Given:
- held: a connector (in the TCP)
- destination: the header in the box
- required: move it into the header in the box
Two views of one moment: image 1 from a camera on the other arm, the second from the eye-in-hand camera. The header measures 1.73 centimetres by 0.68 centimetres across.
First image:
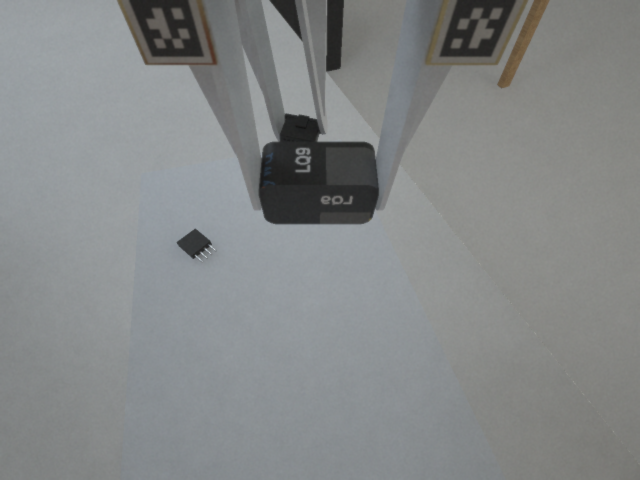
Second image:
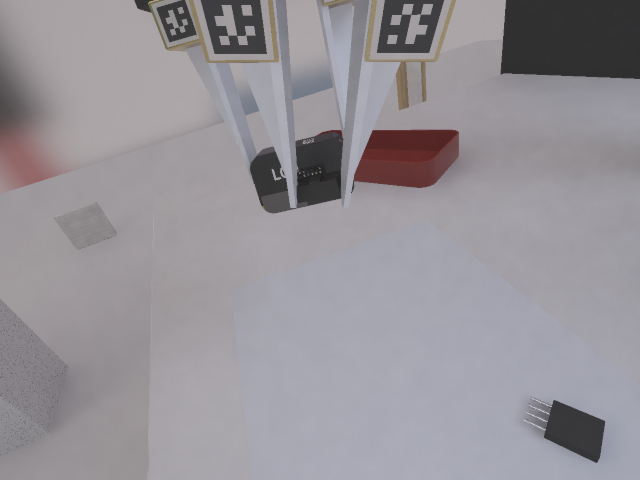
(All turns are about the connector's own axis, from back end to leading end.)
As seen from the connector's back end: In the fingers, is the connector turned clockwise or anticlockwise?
Anticlockwise
